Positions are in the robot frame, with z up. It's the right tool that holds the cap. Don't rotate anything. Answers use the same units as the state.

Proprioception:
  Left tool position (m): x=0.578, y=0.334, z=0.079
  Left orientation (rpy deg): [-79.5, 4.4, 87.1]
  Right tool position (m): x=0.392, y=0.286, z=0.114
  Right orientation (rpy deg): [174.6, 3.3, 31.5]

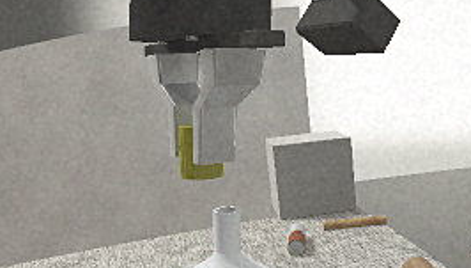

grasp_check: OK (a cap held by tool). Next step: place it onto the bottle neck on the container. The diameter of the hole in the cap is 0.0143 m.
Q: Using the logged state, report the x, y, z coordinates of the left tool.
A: x=0.578, y=0.334, z=0.079
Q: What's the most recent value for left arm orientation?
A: [-79.5, 4.4, 87.1]
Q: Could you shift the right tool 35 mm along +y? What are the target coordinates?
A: x=0.392, y=0.321, z=0.114
